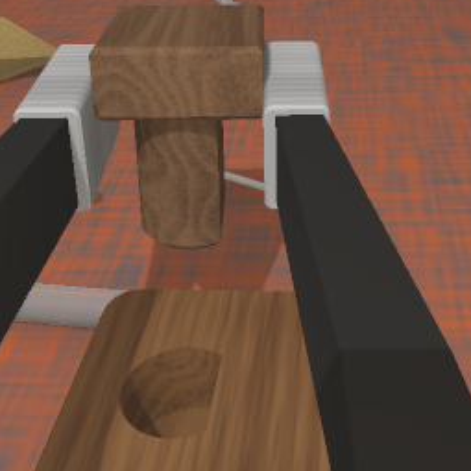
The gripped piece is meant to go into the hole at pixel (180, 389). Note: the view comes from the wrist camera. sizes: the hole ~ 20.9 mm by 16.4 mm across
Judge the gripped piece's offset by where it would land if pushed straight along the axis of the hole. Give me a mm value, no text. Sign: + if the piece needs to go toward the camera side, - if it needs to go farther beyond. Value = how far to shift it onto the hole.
30
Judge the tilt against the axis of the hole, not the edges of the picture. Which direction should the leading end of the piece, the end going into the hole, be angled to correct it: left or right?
right
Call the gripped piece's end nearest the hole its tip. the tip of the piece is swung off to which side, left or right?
left
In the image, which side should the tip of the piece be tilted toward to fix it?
Right
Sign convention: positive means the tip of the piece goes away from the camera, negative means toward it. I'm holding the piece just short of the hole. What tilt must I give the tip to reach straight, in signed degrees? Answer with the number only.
3
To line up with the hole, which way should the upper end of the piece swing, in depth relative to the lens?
Toward the lens
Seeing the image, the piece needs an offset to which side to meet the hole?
The left
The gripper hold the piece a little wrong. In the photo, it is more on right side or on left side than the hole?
Right side
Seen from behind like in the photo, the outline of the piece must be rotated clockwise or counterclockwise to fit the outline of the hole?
clockwise
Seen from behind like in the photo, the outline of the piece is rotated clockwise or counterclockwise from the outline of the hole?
counterclockwise
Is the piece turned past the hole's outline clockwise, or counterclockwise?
counterclockwise
